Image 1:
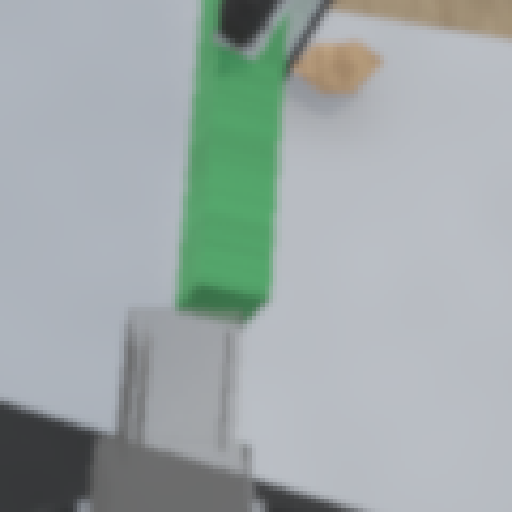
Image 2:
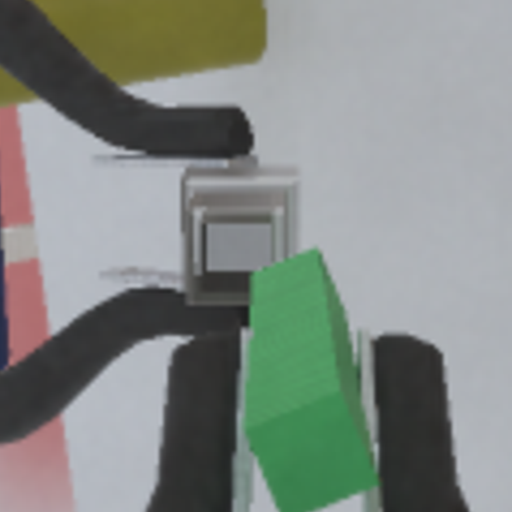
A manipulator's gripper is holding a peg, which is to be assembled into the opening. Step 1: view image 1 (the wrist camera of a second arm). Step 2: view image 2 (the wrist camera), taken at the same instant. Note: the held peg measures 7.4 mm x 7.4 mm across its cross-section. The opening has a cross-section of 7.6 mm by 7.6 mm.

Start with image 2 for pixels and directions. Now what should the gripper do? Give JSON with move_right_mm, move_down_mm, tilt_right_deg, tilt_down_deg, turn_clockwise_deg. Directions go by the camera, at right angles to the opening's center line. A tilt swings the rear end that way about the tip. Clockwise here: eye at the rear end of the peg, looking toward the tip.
{"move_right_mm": -6.8, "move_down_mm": -2.5, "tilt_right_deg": -1, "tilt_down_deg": 0, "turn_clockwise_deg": 22}

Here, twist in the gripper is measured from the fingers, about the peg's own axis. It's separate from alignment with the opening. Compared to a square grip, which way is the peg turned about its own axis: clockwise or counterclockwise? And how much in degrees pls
22° counterclockwise
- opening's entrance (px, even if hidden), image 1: [188, 329]
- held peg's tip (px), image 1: [222, 305]
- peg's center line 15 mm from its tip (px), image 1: [231, 171]
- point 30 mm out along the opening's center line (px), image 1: [211, 53]
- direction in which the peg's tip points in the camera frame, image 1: [-0.08, 0.91, -0.41]
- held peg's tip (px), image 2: [298, 291]
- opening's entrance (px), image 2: [235, 257]
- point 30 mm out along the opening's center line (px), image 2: [221, 322]
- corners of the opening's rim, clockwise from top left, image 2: [199, 223], [270, 222], [271, 292], [200, 293]
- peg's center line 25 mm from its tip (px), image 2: [303, 350]
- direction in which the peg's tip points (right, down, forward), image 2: [-0.01, -0.08, 1.00]
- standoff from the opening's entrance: 5.5 mm
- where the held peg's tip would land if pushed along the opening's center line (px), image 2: [299, 281]
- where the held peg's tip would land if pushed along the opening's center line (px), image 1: [218, 357]
